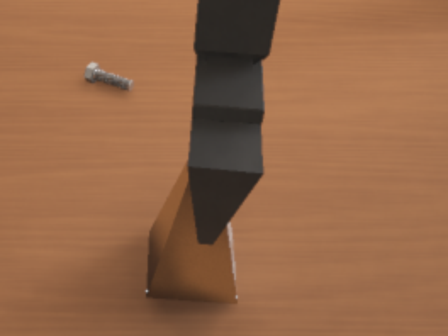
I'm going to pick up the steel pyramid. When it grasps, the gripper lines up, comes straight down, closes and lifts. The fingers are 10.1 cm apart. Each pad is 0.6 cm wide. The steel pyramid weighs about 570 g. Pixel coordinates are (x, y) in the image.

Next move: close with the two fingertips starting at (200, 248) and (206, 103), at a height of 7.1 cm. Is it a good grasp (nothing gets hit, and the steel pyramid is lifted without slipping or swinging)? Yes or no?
Yes
